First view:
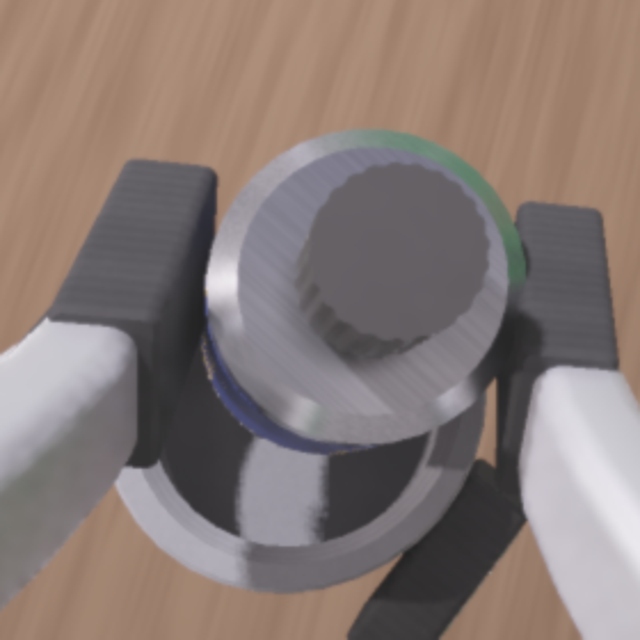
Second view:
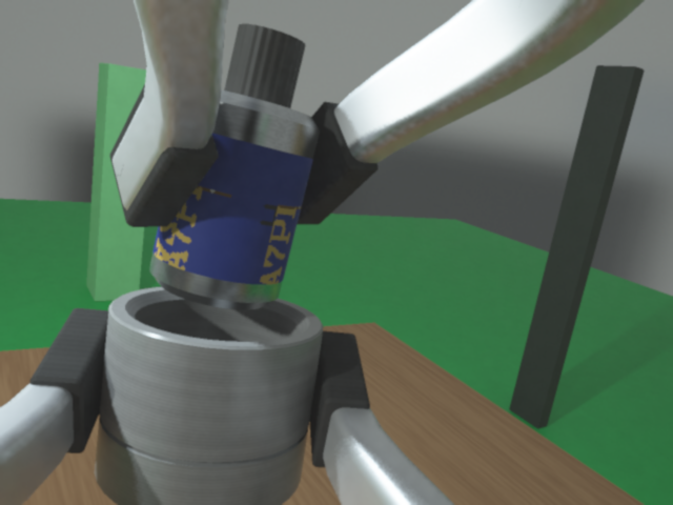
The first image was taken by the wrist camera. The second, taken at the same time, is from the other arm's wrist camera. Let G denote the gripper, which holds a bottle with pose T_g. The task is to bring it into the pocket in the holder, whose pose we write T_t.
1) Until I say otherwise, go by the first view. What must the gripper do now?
Tilt the bottle's back end 4° left and 4° up in the image, pivoting on its leading end. Move the bottle 2 mm left and 6 mm down in the image. Then slide it straight in.
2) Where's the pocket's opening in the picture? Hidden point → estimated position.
(302, 392)
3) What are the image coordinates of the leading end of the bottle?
(328, 330)
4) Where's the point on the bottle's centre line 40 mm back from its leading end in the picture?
(384, 268)
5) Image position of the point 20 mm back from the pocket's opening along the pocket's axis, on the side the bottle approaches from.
(305, 358)
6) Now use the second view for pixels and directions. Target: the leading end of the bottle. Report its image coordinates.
(213, 291)
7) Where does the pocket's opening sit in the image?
(220, 311)
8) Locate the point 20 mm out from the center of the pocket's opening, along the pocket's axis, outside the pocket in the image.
(233, 201)
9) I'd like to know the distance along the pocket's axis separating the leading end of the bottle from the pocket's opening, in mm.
2 mm
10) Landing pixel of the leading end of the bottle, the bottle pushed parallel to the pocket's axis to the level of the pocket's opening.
(212, 302)
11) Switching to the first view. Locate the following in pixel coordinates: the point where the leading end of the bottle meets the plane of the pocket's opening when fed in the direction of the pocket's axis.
(327, 334)
